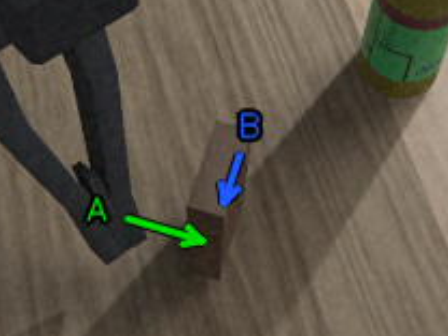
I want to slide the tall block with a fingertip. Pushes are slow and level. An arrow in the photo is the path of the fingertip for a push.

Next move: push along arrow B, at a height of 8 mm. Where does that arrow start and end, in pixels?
From (239, 155) to (224, 202)

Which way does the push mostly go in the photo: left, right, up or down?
down

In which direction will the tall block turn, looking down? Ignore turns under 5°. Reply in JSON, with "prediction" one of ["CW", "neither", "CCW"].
{"prediction": "neither"}
